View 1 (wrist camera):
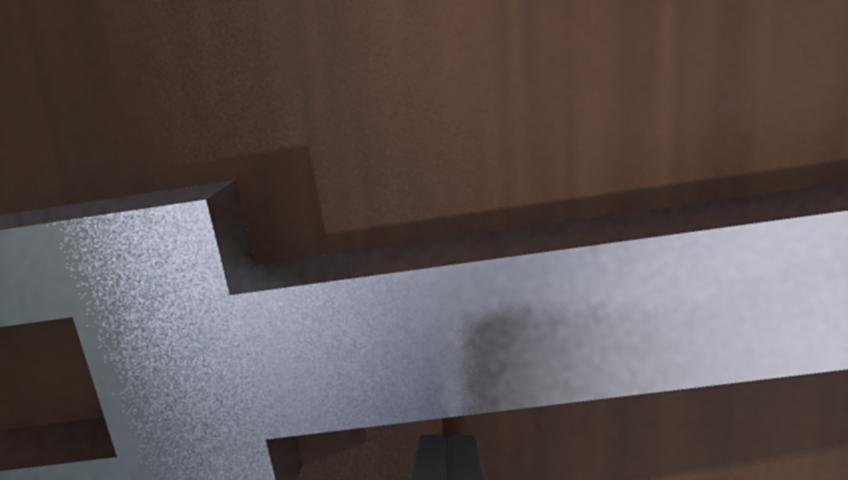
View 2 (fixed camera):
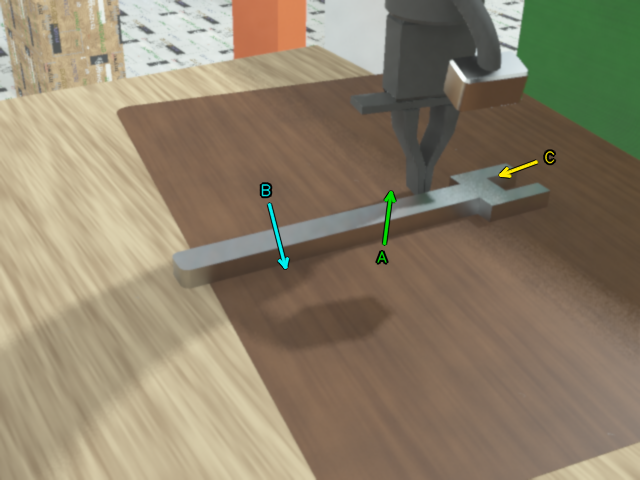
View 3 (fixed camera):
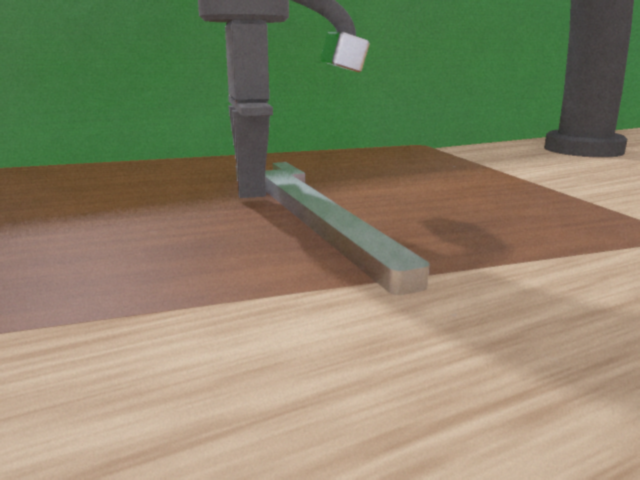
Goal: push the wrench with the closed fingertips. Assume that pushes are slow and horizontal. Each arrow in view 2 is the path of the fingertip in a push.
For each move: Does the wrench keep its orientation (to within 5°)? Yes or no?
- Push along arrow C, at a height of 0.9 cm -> Yes
